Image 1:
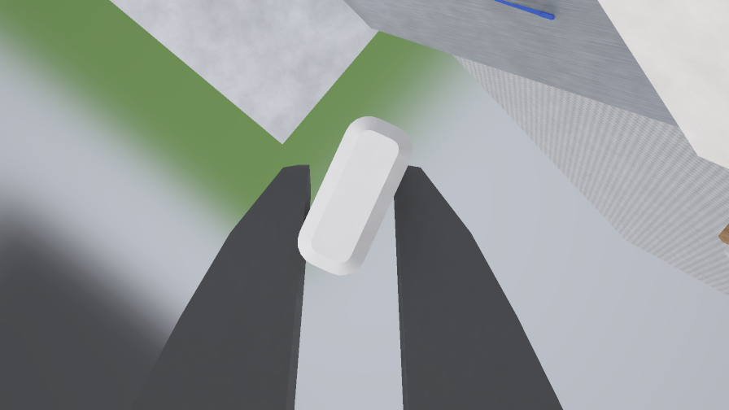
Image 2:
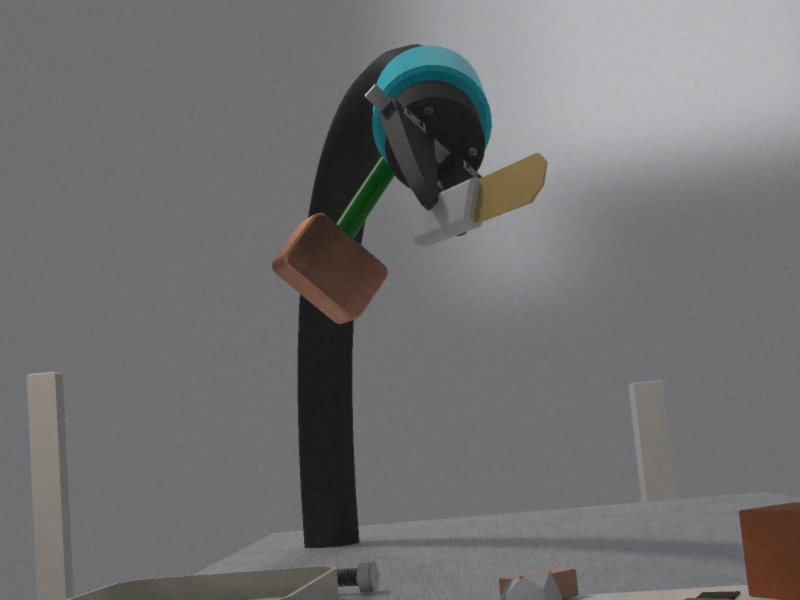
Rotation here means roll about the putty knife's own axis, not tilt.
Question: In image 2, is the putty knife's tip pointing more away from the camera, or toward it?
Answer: Toward
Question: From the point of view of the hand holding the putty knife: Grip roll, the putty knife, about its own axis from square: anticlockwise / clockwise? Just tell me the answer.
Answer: Clockwise
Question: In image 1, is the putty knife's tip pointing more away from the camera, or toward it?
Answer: Away
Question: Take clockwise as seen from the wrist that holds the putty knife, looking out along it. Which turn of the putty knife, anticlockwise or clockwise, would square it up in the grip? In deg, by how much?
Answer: 25 degrees anticlockwise
